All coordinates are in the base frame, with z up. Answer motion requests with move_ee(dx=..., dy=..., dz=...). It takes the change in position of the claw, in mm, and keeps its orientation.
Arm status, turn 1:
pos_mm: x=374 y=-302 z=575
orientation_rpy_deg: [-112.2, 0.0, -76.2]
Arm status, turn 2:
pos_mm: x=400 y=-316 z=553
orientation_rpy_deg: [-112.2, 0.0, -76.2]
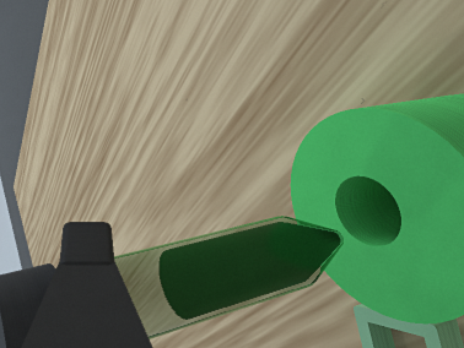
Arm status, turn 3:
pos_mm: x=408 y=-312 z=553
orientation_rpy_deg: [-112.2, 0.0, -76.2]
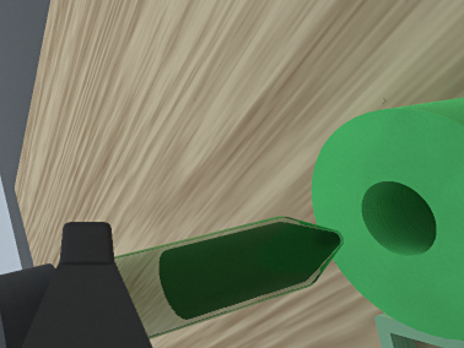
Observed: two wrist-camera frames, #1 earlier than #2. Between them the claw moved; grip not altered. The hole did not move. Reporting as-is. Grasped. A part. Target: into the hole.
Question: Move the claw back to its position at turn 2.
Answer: move_ee(dx=-8, dy=-4, dz=0)
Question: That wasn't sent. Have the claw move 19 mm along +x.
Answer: move_ee(dx=19, dy=0, dz=0)
